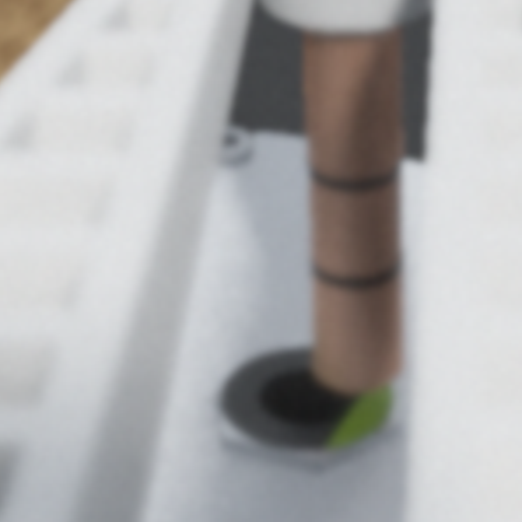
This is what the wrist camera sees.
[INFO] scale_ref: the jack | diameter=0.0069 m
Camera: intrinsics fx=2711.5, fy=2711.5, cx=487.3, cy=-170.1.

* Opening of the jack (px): (307, 397)
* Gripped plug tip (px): (359, 375)
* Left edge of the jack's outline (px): (257, 397)
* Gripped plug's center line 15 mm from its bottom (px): (355, 187)
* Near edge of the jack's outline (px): (306, 427)
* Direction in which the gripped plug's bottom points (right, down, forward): [0.00, 0.92, 0.39]
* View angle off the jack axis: 54°
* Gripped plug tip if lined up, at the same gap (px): (307, 375)
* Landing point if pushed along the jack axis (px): (358, 397)
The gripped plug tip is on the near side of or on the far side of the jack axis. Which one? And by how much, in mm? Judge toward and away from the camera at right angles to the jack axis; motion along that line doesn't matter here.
0.0 mm
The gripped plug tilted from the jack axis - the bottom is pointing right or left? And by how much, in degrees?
Right, 2°
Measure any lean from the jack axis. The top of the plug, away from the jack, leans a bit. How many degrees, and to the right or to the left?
2° to the left
